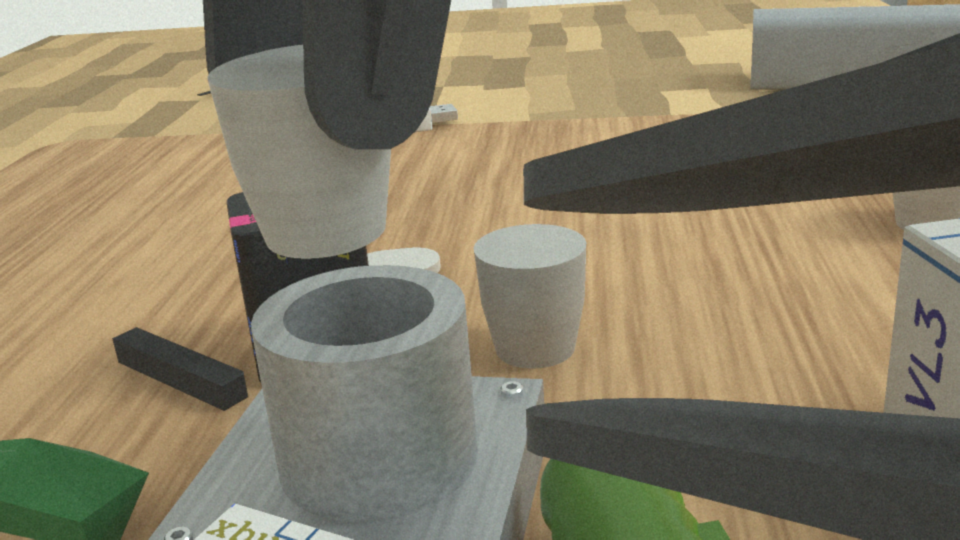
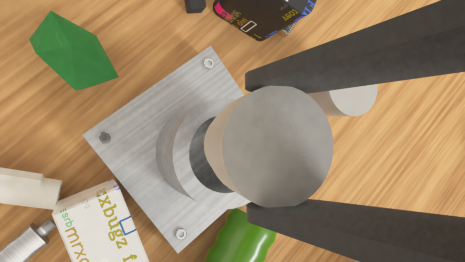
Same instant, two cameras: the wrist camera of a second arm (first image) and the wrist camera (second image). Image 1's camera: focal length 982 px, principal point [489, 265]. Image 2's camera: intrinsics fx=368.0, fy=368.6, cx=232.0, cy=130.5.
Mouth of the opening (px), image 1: [359, 309]
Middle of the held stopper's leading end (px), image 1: [326, 232]
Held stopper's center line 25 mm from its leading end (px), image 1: [300, 84]
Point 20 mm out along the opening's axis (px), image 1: [344, 198]
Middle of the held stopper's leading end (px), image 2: [236, 144]
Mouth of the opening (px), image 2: [227, 153]
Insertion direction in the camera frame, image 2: [-0.37, 0.03, 0.93]
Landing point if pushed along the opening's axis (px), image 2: [220, 144]
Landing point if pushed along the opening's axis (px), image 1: [337, 308]
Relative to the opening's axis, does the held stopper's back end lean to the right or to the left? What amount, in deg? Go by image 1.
Left, 2°
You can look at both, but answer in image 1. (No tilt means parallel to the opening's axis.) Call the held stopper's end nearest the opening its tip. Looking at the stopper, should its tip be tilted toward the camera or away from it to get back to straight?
toward
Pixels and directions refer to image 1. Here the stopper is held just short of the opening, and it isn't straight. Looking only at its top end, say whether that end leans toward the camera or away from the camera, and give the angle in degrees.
Toward the camera, 2°
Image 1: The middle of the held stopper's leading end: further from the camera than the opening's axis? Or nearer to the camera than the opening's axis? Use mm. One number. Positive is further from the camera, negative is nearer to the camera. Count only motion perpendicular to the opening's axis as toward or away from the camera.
1
